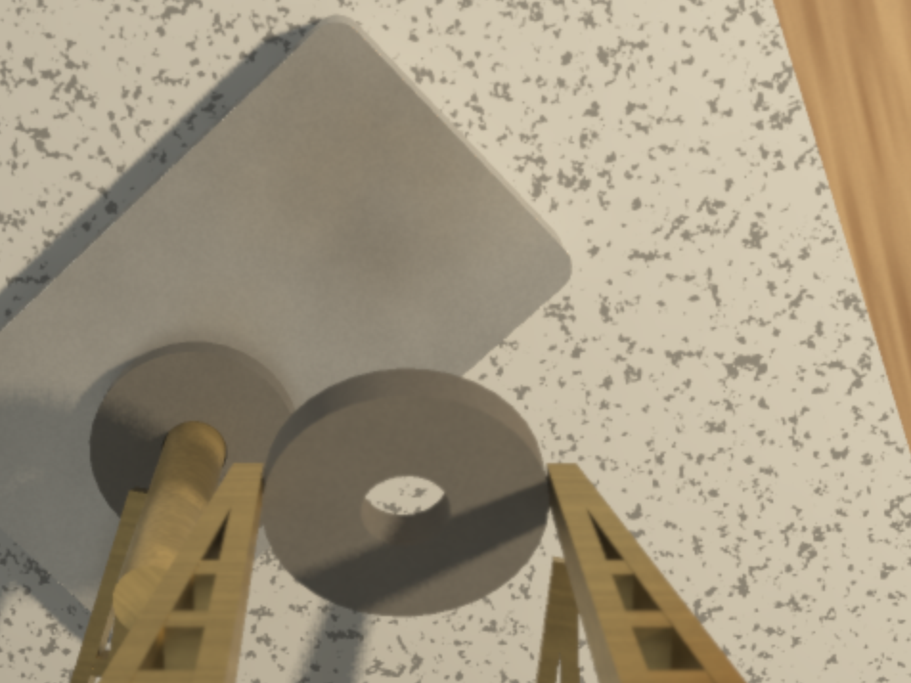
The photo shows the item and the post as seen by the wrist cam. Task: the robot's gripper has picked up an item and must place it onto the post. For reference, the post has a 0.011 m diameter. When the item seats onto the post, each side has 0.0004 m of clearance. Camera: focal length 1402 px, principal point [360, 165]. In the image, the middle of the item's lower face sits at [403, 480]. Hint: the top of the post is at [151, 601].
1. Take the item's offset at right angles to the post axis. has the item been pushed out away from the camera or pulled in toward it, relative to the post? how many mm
pulled in toward the camera, 26 mm

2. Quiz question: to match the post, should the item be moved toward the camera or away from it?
Away from it

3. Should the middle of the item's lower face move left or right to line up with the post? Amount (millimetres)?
left, 32 mm

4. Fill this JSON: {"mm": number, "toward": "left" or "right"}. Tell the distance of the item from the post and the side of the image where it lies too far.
{"mm": 32, "toward": "right"}

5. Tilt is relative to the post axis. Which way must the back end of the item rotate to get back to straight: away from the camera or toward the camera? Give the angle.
Toward the camera, 16°

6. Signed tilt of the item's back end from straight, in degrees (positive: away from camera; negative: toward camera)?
+16°

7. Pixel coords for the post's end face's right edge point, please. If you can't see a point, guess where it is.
[189, 606]

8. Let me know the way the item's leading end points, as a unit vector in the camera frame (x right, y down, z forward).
[-0.01, -0.47, 0.88]

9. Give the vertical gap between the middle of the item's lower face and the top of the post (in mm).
7 mm

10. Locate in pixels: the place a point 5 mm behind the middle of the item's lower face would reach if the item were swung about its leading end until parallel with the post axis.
[405, 497]

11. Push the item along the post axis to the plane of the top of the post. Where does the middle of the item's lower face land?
[402, 460]
